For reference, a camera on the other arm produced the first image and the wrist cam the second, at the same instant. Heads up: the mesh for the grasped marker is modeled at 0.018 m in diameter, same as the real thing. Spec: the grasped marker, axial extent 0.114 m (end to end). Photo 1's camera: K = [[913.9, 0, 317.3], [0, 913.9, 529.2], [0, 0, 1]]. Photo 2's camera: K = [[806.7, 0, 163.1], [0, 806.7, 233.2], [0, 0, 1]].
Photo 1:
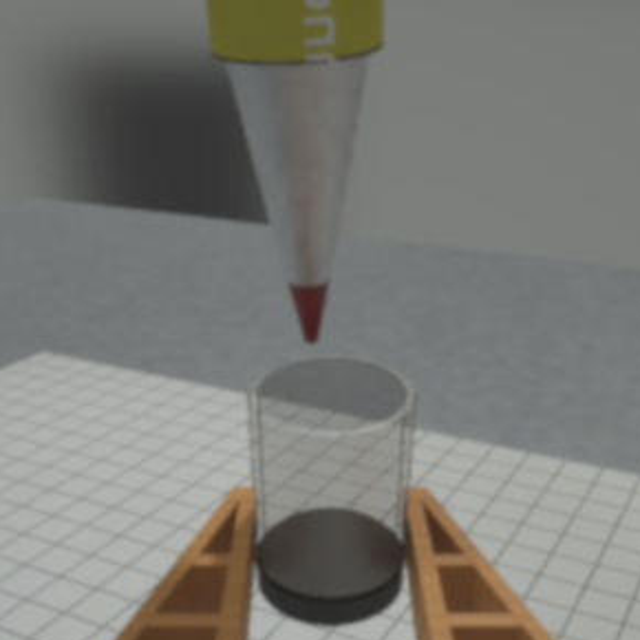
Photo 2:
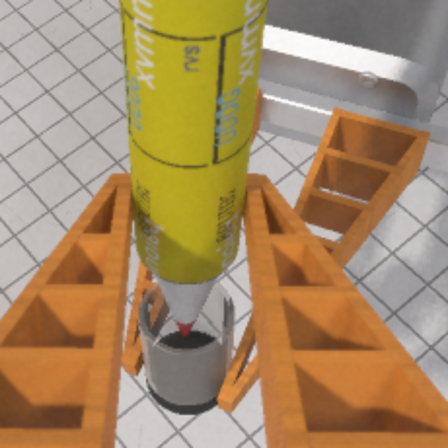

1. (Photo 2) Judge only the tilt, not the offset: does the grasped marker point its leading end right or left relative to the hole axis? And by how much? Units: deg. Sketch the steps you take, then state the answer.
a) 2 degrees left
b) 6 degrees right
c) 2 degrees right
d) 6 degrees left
Leading end at [185, 331]
50 mm back along its center line: [188, 179]
If it were straight, that would be at [179, 172]
The difference has a component of 9.4 px right
At about 6.37 px/mm, that's 9.4 / 6.37 = 1.5 mm
Its rear end leans asin(1.5 / 50) = 2° that way, so its leading end points left
=> a

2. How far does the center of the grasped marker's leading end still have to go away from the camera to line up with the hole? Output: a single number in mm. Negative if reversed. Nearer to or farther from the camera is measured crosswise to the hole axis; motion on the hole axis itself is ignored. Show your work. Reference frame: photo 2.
Photo 2: leading end at [185, 331], hole at [186, 311]
Photo 1: leading end at [311, 340], hole at [331, 391]
Let g be the gap along the axis, d the offset away from photo 2's camera, and s the offset to the right in photo 2
s ≈ -0.5 mm
In photo 2 it looks -4.1 mm out along the axis: 0.52 g + 0.85 d = -4.1
In photo 1 it looks 6.4 mm out along the axis: 0.87 g - 0.44 d - 0.21 s = 6.4
Solving: g = 3.7 mm, d = -7.1 mm
=> +7.1

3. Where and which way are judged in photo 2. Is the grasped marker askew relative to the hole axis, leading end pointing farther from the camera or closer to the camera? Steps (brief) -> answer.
Leading end at [185, 331]
50 mm back along its center line: [188, 179]
If it were straight, that would be at [179, 172]
The difference has a component of 7.1 px closer to the camera
At about 4.82 px/mm, that's 7.1 / 4.82 = 1.5 mm
Its rear end leans asin(1.5 / 50) = 2° that way, so its leading end points farther from the camera
=> Farther

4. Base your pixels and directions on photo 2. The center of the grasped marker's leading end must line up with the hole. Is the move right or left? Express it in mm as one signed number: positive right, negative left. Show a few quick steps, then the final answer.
Leading end at [185, 331], hole at [186, 311]
Gap along the axis ≈ 3.7 mm
Pushed straight in, it lands at [185, 340]
Its miss has a component of 2.1 px left
Scale that way ≈ 4.69 px/mm
Offset = 2.1 / 4.69 = 0.4 mm
=> +0.4

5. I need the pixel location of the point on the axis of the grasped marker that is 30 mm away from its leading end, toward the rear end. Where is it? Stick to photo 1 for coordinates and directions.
[298, 81]

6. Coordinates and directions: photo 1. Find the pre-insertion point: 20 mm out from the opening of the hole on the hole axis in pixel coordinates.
[333, 231]

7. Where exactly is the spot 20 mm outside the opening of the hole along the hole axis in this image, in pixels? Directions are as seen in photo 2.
[184, 258]

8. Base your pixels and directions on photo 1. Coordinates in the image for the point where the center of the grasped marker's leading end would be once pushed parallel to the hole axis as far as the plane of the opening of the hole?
[311, 366]

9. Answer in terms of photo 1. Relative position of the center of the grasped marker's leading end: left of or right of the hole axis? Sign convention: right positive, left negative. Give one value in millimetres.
-2.5

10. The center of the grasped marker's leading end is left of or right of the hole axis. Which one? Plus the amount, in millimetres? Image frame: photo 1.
Left, 2.5 mm

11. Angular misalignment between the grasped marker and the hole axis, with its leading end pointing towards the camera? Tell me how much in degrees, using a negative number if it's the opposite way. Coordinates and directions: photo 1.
+1

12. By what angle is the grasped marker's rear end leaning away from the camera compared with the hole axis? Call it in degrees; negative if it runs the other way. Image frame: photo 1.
+1
